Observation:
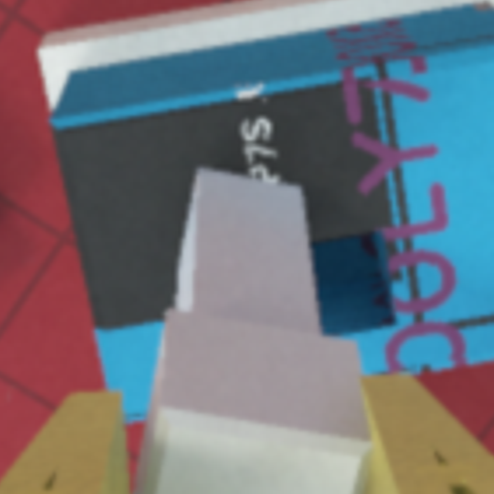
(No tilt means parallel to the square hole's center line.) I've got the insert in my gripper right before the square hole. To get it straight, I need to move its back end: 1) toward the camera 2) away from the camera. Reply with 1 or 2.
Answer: 1
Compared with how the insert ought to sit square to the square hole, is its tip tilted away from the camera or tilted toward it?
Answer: Toward it
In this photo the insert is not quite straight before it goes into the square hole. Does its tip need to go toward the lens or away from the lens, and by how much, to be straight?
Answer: Away from the lens, 3°
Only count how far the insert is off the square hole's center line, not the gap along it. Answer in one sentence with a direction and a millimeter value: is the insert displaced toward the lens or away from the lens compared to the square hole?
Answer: It is displaced 10.4 mm toward the lens.
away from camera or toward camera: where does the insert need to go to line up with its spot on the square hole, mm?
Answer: away from camera, 10.4 mm
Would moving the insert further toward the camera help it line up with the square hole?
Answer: No
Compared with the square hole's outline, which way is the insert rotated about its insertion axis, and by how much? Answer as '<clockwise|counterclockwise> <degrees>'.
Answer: clockwise 21
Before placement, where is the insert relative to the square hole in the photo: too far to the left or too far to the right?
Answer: It's too far to the left.
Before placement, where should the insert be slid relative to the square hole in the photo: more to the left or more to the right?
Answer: It should be slid more to the right.
